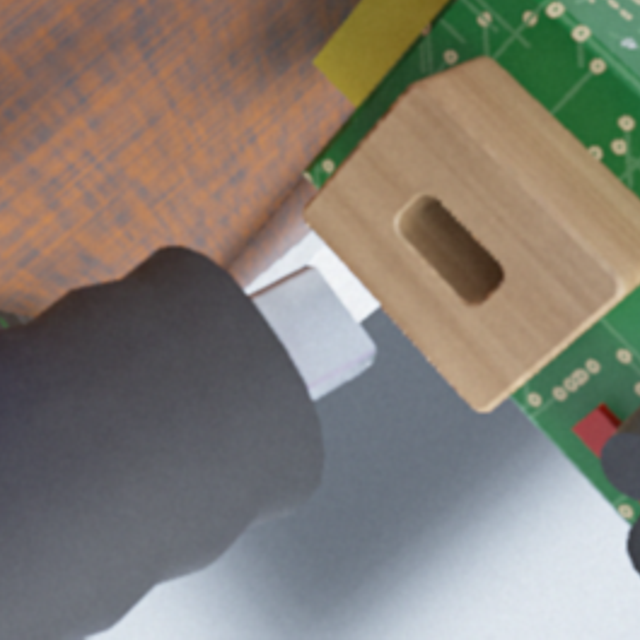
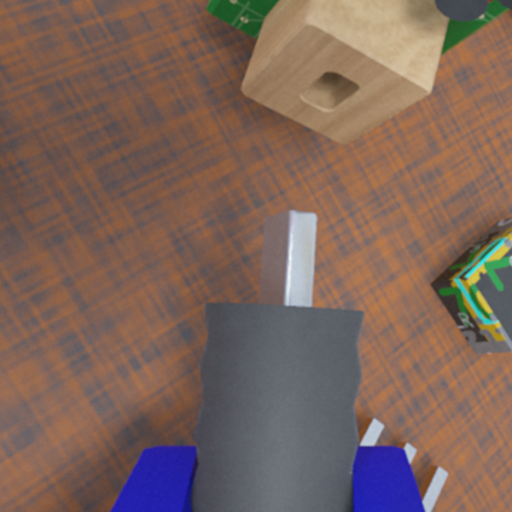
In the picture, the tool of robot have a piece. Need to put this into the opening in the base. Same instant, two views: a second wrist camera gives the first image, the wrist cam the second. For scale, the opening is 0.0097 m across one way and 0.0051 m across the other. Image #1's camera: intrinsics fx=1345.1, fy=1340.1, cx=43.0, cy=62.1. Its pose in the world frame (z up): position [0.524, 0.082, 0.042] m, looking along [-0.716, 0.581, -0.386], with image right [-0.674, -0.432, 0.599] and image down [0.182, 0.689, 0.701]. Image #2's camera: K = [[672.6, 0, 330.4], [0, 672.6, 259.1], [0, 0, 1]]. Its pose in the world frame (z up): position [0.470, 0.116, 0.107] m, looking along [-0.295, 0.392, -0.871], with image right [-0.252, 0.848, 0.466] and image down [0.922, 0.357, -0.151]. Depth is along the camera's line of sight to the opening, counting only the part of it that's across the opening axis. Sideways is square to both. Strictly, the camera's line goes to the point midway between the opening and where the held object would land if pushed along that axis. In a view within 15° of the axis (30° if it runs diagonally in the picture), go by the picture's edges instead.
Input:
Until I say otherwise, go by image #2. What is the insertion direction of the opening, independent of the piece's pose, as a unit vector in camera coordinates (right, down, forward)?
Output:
[0.25, -0.92, 0.29]

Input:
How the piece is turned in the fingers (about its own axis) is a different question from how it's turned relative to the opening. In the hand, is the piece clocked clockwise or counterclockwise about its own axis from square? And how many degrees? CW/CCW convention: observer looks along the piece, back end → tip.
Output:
30.8° clockwise

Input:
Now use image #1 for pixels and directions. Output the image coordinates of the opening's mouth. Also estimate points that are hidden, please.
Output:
(448, 249)

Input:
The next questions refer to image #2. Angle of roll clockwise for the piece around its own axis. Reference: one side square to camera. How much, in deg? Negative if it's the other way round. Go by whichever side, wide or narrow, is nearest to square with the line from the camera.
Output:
26.8

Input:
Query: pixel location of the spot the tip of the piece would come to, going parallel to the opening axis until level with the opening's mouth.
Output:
(326, 91)

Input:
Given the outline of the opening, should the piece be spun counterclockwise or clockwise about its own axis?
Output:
Counterclockwise

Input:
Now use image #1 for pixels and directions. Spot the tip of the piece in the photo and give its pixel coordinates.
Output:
(335, 316)

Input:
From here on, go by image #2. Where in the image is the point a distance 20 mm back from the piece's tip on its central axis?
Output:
(280, 373)

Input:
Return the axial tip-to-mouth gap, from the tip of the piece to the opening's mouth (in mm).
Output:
18.8

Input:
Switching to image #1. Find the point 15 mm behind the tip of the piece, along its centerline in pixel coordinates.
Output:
(181, 401)

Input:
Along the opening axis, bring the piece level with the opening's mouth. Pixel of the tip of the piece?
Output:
(450, 246)

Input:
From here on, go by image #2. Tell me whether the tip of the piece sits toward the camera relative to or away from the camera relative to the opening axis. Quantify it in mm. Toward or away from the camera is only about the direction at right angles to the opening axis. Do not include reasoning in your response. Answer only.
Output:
0.1 mm toward

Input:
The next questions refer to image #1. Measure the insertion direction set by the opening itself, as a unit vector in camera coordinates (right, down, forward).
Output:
[0.67, -0.18, 0.72]

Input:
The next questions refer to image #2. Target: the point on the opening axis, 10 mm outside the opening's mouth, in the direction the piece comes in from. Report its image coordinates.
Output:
(310, 156)

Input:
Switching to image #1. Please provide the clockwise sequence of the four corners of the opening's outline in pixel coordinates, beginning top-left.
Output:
(425, 188), (509, 275), (470, 311), (390, 225)

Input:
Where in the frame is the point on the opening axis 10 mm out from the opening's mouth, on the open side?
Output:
(390, 284)

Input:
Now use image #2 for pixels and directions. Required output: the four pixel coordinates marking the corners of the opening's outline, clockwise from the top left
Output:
(297, 97), (329, 70), (362, 88), (328, 113)

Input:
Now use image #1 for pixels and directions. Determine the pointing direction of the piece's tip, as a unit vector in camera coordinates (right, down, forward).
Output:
[0.82, -0.30, 0.50]

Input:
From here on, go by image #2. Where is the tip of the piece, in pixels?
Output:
(289, 215)

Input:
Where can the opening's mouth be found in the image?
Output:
(329, 92)

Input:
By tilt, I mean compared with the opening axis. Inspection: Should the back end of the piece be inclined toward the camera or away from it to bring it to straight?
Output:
The back end should be inclined 10.3° toward the camera.

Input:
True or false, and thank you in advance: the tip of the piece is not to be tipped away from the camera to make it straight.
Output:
False
